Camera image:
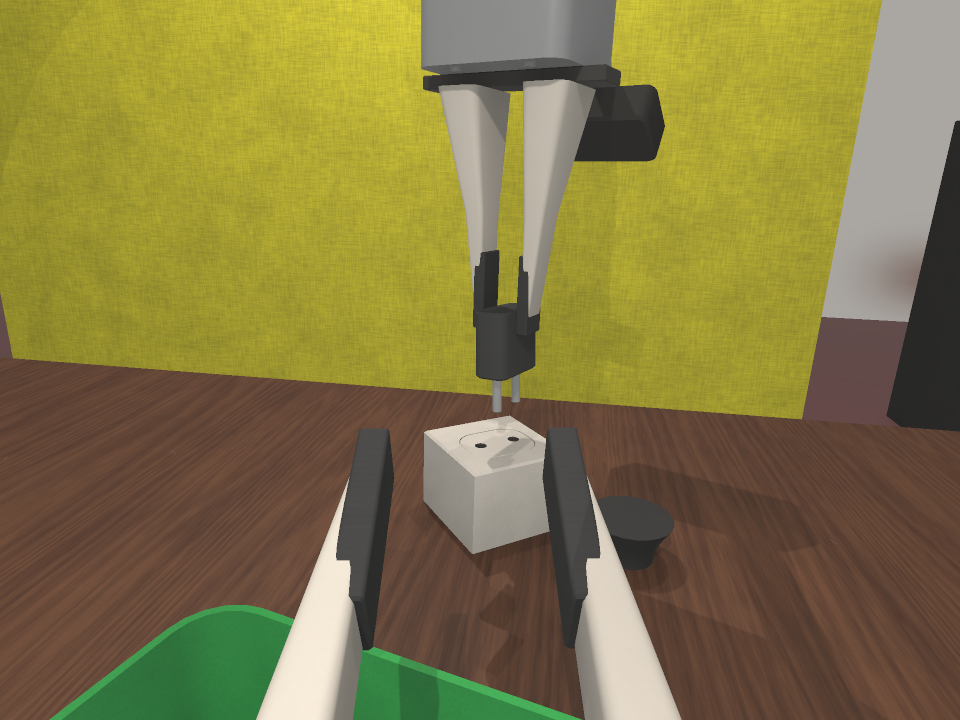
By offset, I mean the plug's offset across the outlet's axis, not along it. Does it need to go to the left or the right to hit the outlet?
left
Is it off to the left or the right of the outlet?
right
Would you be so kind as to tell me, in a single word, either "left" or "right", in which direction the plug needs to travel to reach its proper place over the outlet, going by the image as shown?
left
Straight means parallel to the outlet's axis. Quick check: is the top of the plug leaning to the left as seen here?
Yes.
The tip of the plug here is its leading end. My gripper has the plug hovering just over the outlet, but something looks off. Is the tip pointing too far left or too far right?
Too far right.
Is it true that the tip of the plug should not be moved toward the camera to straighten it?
Yes
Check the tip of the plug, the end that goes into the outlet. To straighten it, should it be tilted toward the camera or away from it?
Away from it
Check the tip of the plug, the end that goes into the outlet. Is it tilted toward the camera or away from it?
Toward the camera
